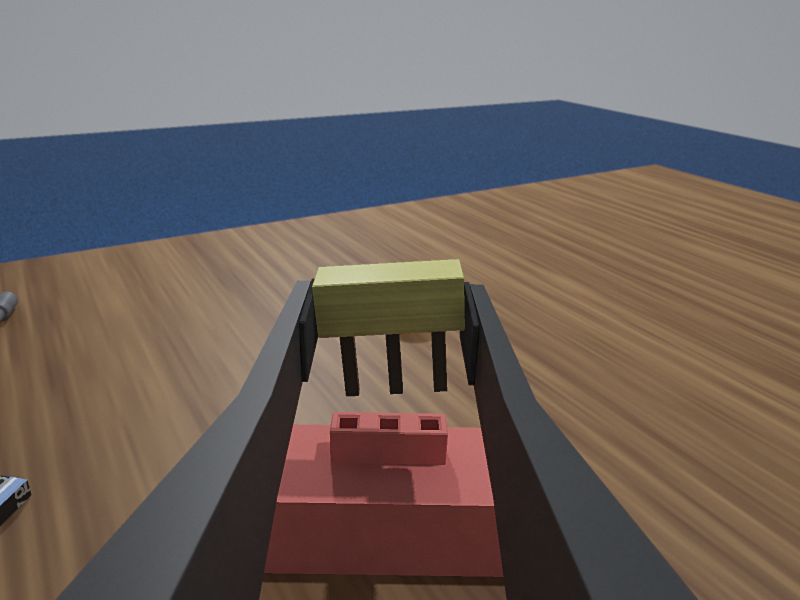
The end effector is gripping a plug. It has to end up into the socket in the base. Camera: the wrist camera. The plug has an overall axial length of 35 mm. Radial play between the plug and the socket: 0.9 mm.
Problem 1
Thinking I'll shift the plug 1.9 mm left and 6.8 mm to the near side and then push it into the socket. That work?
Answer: No. That move goes the wrong way. Tilt the plug's tail end 4.9° right, pivoting on its bottom. Shift the plug 1.9 mm left and 6.8 mm to the far side. Then slide it straight in.

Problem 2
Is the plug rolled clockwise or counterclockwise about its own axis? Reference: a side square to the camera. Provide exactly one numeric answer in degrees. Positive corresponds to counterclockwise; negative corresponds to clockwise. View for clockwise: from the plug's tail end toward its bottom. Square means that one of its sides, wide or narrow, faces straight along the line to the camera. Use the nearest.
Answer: -2.2
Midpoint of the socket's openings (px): (389, 422)
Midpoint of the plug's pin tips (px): (396, 390)
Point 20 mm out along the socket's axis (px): (390, 363)
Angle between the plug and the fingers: 91.7°
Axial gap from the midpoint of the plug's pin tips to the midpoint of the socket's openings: 15.6 mm
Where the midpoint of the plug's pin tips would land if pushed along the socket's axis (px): (395, 436)
